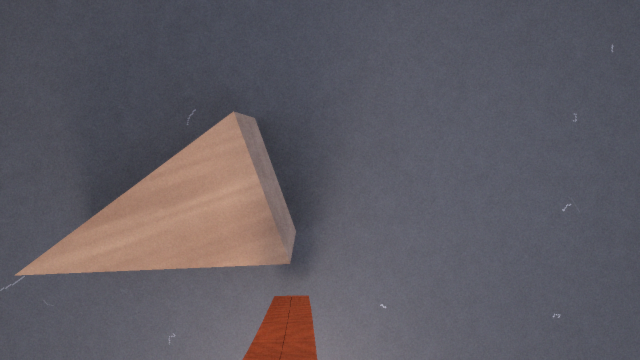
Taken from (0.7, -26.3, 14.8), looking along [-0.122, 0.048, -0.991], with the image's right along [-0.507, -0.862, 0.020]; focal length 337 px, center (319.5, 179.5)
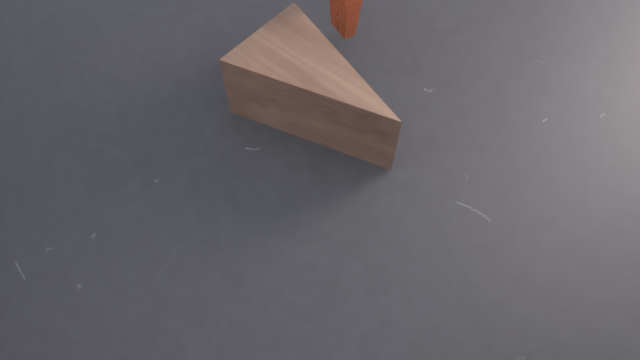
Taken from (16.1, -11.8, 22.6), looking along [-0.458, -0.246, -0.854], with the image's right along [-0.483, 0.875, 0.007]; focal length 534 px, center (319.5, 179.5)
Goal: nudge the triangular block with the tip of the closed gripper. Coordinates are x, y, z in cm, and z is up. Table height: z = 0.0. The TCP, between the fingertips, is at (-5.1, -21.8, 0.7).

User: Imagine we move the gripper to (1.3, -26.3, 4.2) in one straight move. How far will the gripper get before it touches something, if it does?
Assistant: About 2.8 cm
